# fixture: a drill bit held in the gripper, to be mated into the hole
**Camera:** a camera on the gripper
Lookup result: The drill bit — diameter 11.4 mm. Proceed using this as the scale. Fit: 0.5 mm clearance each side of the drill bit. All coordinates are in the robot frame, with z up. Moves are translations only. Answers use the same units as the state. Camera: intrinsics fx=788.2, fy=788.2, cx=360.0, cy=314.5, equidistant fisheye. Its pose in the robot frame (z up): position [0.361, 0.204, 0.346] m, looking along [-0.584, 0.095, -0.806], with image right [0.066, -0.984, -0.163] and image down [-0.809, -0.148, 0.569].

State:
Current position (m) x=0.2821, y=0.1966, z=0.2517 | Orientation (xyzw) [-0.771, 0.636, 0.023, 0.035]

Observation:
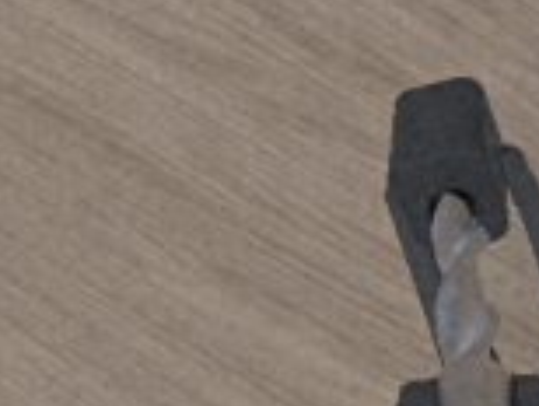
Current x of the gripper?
0.2821
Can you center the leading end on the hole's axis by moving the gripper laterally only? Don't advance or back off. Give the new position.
x=0.2754, y=0.1967, z=0.2499
